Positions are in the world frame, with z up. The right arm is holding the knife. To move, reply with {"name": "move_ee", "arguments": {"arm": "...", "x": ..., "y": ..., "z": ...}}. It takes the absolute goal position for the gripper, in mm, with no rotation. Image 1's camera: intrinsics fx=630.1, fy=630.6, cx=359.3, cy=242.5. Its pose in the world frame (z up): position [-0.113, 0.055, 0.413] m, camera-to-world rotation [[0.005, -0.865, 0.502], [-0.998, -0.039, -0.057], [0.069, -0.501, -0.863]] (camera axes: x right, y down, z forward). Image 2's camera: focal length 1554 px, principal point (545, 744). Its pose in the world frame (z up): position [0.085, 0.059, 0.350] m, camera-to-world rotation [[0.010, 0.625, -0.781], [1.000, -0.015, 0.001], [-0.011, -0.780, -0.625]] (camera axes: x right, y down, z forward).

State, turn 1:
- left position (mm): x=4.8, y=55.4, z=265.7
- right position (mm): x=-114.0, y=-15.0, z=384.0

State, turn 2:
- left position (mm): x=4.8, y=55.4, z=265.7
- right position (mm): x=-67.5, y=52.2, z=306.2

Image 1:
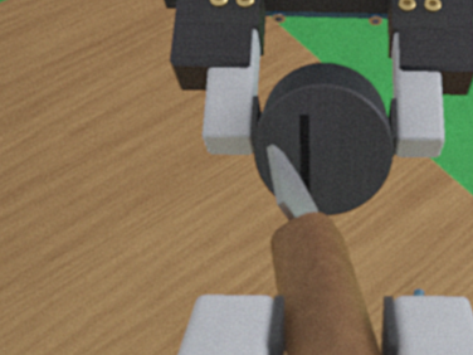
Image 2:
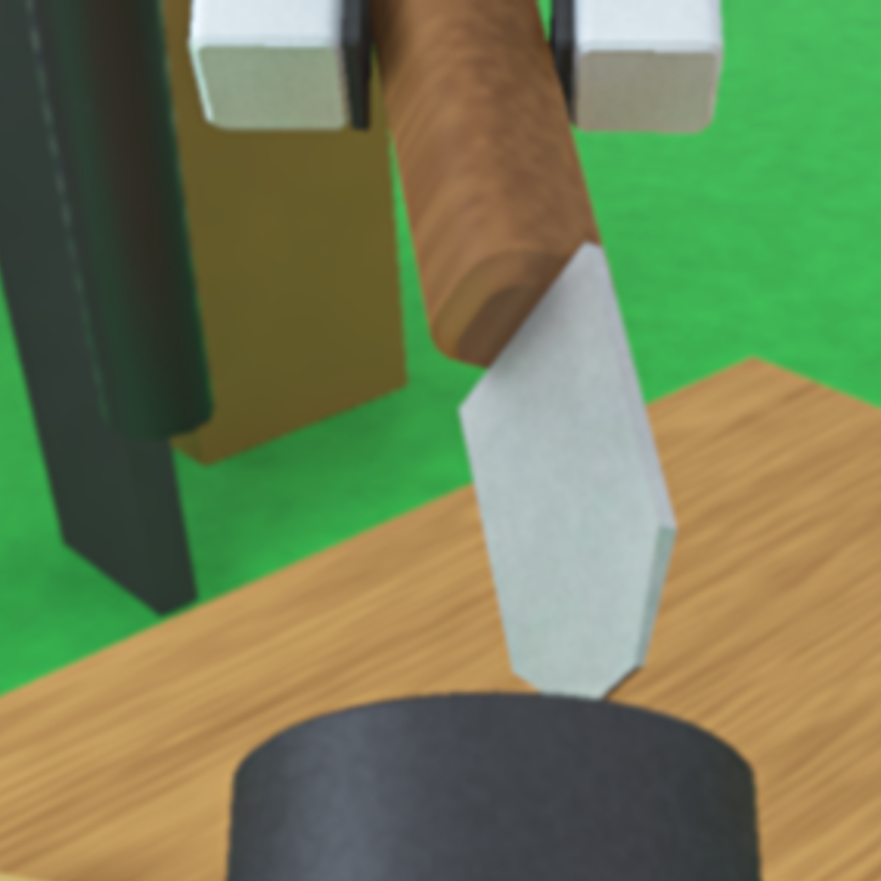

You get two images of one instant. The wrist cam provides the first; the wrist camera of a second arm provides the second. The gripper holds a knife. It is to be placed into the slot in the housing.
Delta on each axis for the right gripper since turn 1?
x=46.5, y=67.2, z=-77.8
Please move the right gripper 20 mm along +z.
{"name": "move_ee", "arguments": {"arm": "right", "x": -67.5, "y": 52.2, "z": 326.2}}
